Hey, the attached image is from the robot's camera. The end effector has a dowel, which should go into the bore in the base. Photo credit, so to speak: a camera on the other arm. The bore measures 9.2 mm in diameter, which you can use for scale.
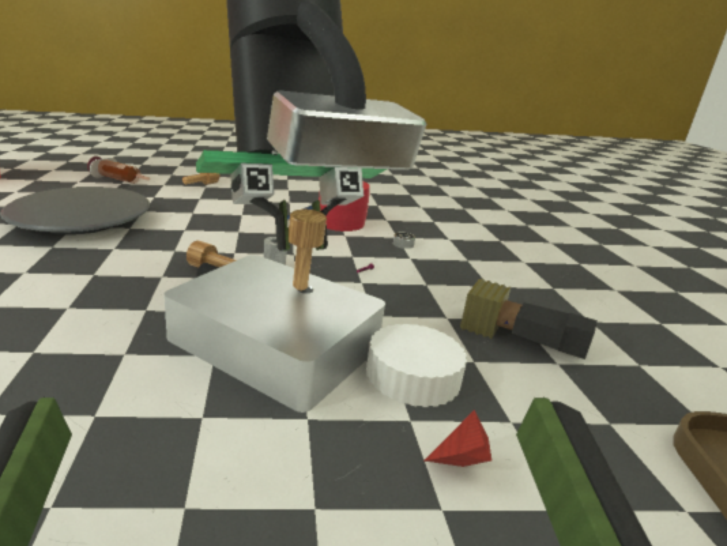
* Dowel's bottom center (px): (300, 287)
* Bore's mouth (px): (305, 289)
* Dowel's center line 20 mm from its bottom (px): (303, 257)
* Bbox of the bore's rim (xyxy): [297, 286, 313, 293]
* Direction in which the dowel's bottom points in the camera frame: [-0.09, 0.88, 0.47]
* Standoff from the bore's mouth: 2 mm
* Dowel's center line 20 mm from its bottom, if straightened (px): (301, 256)
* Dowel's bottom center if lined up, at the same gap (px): (305, 287)
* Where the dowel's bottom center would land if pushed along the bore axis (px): (299, 290)
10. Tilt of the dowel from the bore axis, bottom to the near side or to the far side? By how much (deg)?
3.1 degrees to the far side
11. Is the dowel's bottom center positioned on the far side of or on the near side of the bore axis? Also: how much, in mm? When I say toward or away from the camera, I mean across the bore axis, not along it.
2 mm to the near side
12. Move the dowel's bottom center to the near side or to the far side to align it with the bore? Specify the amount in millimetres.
2 mm to the far side
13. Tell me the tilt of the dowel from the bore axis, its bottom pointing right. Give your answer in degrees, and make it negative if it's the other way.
-2.8
